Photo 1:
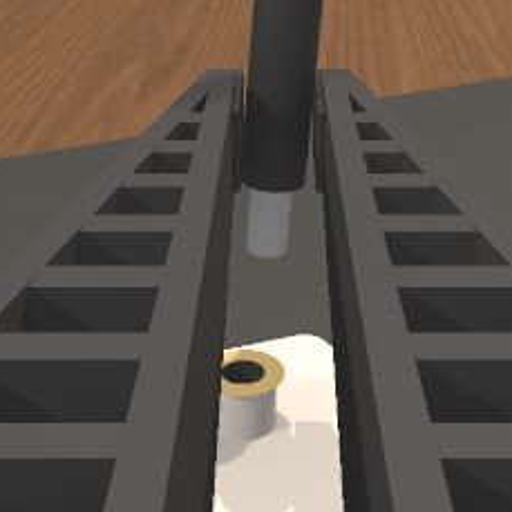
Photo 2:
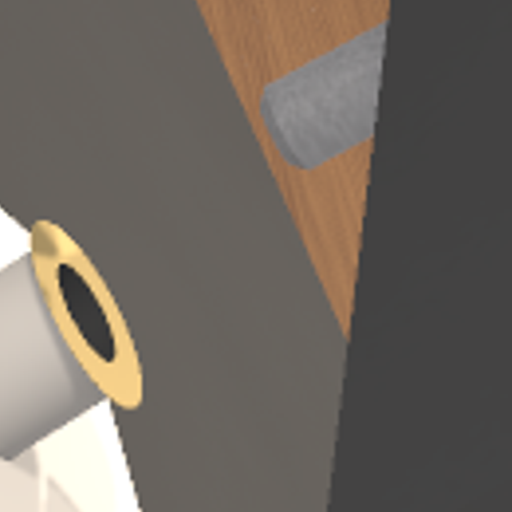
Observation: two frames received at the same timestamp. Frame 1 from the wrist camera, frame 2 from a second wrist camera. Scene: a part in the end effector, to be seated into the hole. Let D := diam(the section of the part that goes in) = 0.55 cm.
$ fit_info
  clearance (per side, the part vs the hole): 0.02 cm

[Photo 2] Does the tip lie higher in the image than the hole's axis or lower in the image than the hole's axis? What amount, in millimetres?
Higher, 2.7 mm
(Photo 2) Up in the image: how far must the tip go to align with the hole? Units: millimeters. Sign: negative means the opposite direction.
-2.7
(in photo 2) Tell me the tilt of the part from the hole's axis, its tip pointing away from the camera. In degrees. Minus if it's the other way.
-2
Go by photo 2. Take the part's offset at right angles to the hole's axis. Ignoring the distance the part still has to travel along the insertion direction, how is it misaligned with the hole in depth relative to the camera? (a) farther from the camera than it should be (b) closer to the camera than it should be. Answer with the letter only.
a
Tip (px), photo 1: (266, 253)
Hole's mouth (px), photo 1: (243, 372)
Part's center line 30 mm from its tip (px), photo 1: (284, 43)
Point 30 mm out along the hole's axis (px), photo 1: (242, 162)
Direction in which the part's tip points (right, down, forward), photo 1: [-0.08, 0.94, 0.32]
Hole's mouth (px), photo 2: (86, 312)
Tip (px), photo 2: (275, 134)
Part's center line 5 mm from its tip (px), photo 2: (346, 95)
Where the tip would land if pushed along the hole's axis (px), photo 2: (106, 242)
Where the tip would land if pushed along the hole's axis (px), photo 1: (265, 332)
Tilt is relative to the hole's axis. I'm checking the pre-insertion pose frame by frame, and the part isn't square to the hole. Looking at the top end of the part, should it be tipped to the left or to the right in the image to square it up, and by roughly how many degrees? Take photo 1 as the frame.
To the left, about 4°
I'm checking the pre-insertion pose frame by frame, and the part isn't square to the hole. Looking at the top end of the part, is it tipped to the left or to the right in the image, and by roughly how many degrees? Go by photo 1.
To the right, about 4°
